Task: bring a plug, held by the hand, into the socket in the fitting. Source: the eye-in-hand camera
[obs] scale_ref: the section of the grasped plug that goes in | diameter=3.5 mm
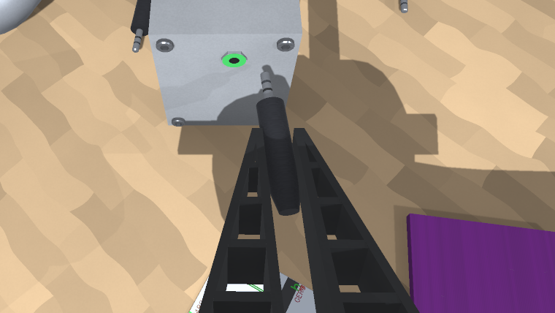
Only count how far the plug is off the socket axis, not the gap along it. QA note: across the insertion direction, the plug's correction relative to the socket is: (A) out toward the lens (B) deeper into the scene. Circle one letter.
A
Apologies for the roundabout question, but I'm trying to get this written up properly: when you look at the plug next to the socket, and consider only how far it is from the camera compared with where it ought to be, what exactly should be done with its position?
Move it closer to the camera
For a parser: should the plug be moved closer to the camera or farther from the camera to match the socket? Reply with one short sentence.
It should be moved closer to the camera.
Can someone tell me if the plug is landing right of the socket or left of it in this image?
It's landing right of it.
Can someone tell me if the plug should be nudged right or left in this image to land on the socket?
It should be nudged left.
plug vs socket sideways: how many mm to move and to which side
11.5 mm, left
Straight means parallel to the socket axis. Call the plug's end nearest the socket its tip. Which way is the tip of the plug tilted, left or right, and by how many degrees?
Left, 6 degrees
